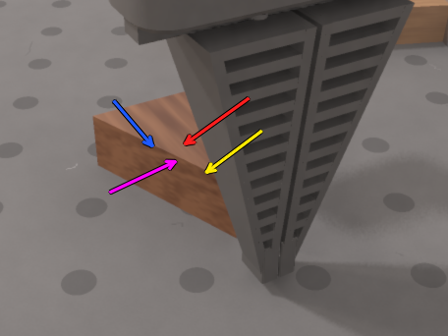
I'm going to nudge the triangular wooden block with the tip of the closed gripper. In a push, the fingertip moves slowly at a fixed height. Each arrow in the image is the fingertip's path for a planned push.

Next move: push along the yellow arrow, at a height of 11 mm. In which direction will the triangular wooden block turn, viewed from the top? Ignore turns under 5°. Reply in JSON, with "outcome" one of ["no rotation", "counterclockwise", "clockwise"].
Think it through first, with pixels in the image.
The push goes from [261, 131] to [206, 171].
In the image, it goes mostly left.
The center of mass is at [180, 150].
The push's line passes below the center of mass.
Pushing left, below the center of mass, turns it clockwise.
Answer: {"outcome": "clockwise"}
